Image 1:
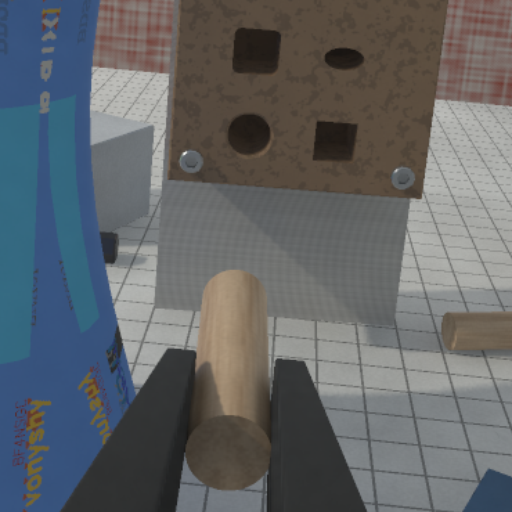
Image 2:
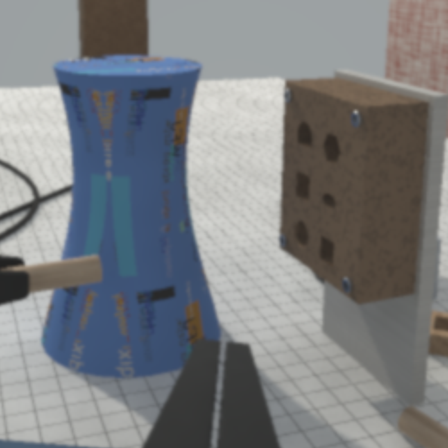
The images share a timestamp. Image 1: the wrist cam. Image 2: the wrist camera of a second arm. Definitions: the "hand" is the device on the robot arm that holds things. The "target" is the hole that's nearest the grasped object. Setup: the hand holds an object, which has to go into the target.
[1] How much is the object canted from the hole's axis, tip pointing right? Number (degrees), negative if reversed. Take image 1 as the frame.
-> 1
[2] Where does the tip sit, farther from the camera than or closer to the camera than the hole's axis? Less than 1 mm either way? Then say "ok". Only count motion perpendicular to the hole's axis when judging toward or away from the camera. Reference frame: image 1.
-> Farther
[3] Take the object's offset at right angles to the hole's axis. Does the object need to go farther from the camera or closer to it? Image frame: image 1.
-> Closer to the camera, by 2.9 mm.
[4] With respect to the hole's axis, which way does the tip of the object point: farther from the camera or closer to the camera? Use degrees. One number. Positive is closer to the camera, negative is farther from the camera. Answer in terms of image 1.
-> 1
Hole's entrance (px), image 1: (249, 135)
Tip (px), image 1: (234, 299)
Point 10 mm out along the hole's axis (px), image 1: (249, 147)
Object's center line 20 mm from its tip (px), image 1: (232, 366)
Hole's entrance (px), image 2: (300, 233)
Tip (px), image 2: (98, 268)
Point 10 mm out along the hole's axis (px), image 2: (278, 237)
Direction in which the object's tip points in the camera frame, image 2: [0.92, -0.09, 0.39]
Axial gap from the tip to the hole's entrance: 82.6 mm
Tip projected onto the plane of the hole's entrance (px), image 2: (297, 239)
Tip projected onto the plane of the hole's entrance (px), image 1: (237, 147)
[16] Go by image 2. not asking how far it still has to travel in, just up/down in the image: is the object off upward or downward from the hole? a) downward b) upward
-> a
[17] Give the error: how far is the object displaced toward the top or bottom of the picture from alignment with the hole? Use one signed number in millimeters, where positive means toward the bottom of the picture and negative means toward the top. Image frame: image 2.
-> +1.9 mm
